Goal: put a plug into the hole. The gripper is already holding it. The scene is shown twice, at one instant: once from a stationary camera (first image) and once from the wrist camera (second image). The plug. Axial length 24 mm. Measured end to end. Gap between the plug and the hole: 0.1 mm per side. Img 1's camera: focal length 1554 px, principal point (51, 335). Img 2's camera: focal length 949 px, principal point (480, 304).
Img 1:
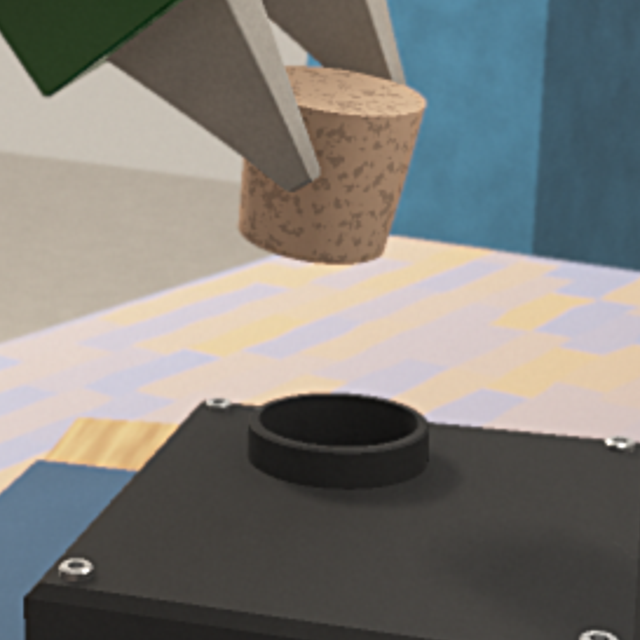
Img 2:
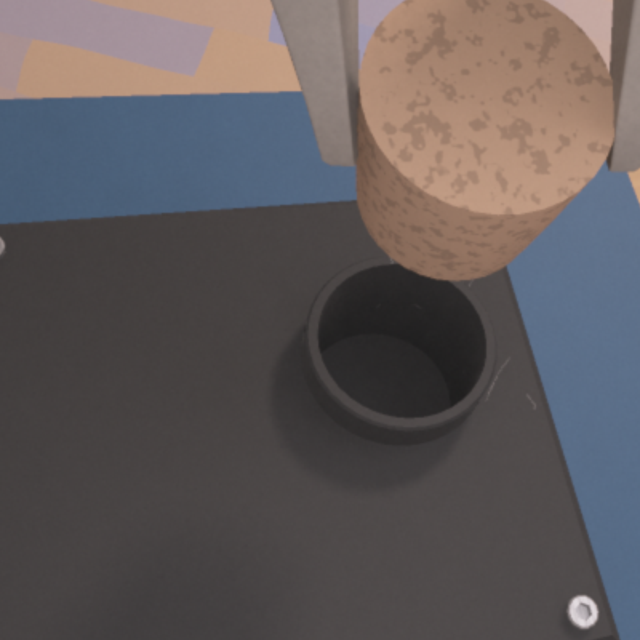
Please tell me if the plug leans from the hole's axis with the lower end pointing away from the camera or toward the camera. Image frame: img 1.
away

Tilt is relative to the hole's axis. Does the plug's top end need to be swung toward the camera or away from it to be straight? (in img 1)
The top end needs to be swung away from the camera.

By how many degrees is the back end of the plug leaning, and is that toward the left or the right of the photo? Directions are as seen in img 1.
8°, toward the right.

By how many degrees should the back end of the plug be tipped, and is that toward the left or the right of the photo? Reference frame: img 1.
8°, toward the left.

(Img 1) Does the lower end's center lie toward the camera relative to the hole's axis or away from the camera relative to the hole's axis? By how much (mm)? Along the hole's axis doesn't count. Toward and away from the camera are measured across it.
2 mm away

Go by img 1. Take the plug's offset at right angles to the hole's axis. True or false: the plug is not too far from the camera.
False
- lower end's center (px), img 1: (311, 236)
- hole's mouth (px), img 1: (338, 419)
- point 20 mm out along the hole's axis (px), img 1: (341, 298)
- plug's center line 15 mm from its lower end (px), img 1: (327, 145)
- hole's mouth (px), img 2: (404, 338)
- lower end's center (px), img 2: (449, 192)
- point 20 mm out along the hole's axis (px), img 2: (433, 269)
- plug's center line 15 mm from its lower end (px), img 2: (474, 134)
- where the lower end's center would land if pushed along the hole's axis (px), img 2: (404, 305)
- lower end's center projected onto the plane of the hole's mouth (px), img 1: (306, 413)
